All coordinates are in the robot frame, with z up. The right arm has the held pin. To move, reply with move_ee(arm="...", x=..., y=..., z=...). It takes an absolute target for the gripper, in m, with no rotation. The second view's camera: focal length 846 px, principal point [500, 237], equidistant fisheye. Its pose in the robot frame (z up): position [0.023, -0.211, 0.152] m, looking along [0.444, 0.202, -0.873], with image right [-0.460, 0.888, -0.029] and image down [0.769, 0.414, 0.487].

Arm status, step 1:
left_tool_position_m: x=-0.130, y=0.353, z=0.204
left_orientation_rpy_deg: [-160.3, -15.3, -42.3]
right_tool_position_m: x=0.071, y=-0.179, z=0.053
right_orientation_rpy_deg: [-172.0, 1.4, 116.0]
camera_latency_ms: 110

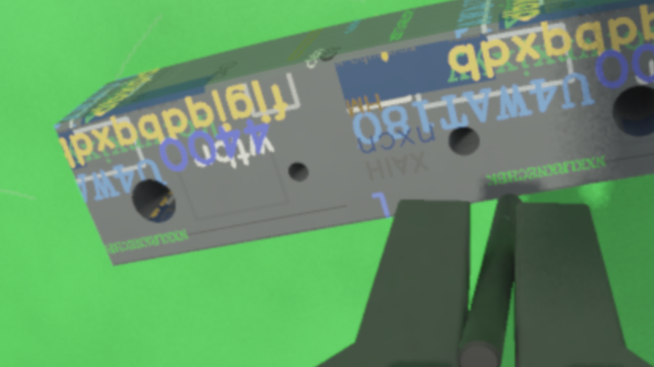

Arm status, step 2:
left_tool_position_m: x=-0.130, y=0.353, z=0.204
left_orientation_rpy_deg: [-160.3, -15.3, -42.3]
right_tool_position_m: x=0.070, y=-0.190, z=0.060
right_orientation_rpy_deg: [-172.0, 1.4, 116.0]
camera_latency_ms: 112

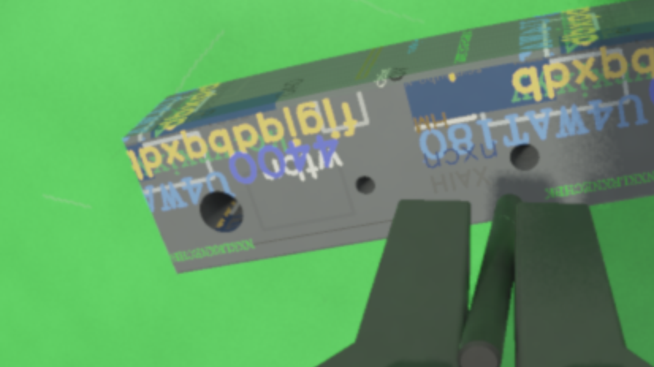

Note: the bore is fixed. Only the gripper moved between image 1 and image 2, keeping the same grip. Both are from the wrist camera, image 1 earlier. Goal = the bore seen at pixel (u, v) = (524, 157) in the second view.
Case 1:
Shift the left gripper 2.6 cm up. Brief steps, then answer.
Now at x=-0.130, y=0.353, z=0.204
Move by x=0.000, y=0.000, z=0.026
x: -0.130 + 0.000 = -0.130
y: 0.353 + 0.000 = 0.353
z: 0.204 + 0.026 = 0.230
Answer: move_ee(arm="left", x=-0.130, y=0.353, z=0.230)

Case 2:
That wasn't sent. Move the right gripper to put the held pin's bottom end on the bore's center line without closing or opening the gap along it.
move_ee(arm="right", x=0.067, y=-0.189, z=0.060)
